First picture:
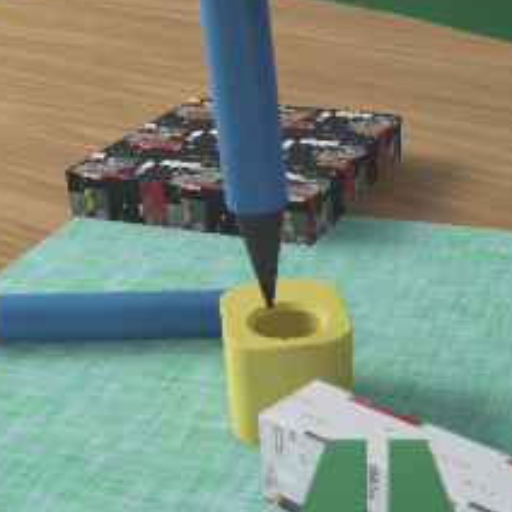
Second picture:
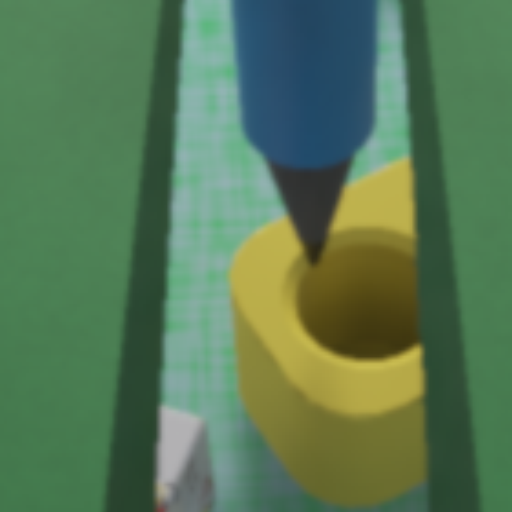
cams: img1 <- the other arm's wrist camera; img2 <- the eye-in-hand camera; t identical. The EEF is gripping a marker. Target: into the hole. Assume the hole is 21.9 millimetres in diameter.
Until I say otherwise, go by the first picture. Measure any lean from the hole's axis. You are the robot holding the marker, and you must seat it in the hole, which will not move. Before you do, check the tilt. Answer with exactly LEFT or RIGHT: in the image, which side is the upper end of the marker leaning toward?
LEFT
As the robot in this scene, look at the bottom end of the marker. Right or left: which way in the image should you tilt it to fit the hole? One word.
left
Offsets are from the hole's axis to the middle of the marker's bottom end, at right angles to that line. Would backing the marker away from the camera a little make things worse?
No
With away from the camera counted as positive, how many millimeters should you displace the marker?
7 mm
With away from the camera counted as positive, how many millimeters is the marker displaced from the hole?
-7 mm
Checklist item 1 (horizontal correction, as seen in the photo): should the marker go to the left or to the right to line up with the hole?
Right
